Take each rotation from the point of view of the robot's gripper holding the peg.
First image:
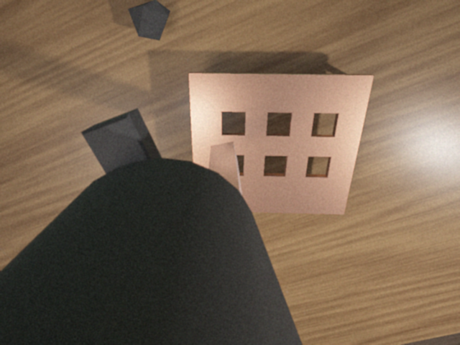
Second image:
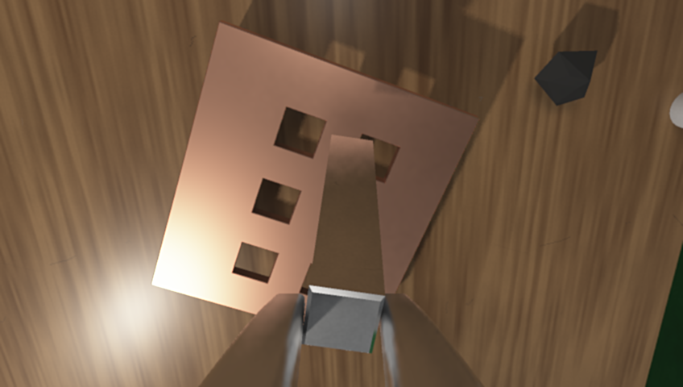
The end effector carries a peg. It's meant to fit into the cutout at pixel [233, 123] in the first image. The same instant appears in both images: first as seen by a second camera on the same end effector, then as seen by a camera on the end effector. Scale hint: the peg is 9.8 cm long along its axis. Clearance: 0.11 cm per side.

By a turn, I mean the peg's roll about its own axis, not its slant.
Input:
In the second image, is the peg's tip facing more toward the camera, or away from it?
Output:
Away
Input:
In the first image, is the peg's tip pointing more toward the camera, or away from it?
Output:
Away
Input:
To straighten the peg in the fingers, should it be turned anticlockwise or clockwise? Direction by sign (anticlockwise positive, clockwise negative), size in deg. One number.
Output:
8
